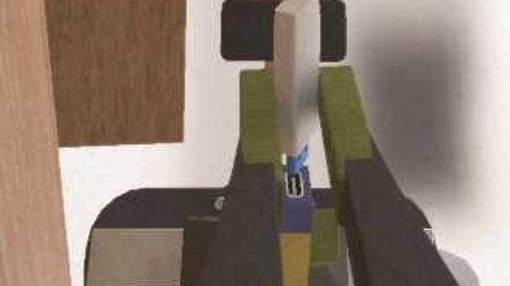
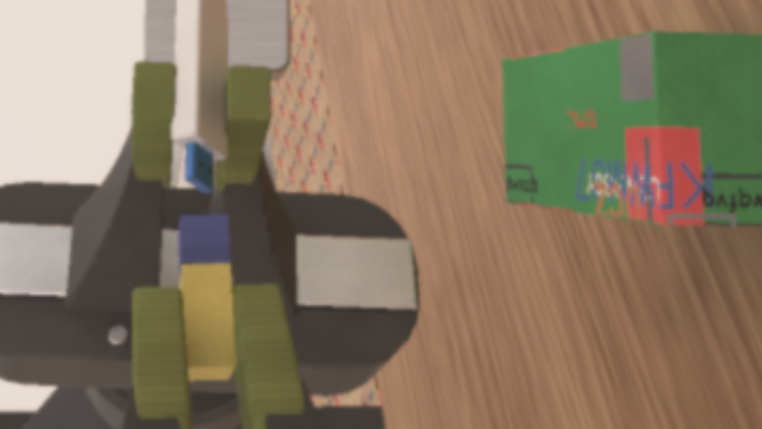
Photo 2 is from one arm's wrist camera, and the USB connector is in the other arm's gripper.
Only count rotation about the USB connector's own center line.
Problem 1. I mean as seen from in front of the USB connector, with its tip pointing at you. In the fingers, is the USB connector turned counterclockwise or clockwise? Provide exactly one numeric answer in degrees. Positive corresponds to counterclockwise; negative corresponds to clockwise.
30
